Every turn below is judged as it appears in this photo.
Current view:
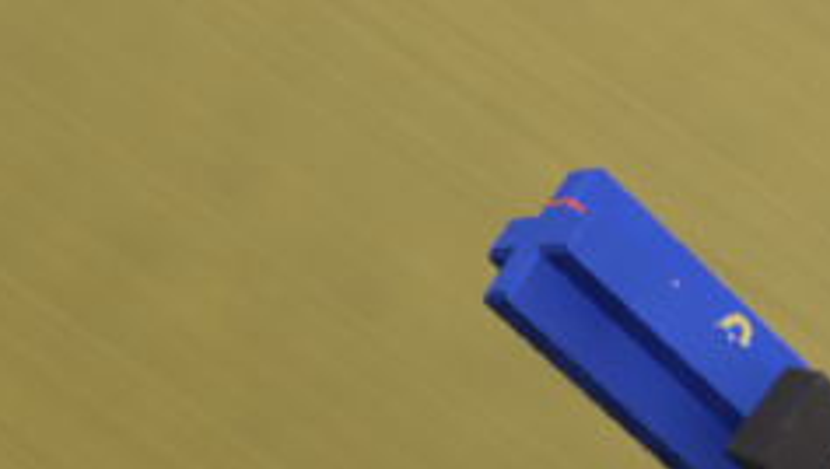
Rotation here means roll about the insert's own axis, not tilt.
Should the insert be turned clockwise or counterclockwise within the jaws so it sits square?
Clockwise
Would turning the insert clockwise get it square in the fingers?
Yes
